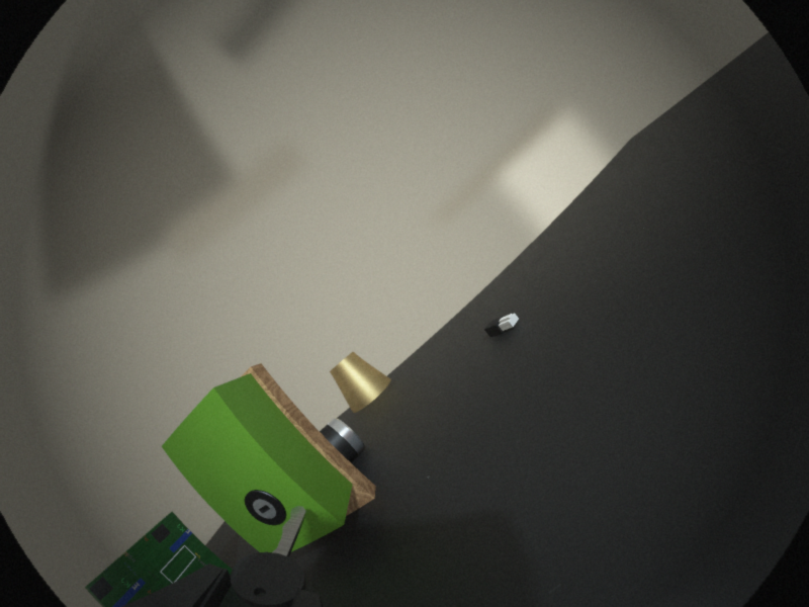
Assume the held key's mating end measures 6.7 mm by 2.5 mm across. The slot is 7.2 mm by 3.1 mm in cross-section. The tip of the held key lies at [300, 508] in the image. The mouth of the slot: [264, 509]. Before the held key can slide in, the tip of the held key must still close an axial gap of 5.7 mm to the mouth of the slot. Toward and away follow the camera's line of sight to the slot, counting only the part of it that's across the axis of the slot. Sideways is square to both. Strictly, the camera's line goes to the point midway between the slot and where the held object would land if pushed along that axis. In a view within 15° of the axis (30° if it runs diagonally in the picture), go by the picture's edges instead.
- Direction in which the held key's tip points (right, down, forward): [-0.05, 0.05, 1.00]
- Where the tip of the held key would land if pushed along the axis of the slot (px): [303, 501]
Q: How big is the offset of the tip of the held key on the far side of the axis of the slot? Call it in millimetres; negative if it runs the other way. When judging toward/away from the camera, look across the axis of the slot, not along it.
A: -20
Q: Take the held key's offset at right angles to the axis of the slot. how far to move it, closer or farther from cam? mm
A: farther, 20 mm
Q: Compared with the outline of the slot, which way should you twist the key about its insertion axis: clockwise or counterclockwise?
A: Twist it counterclockwise.
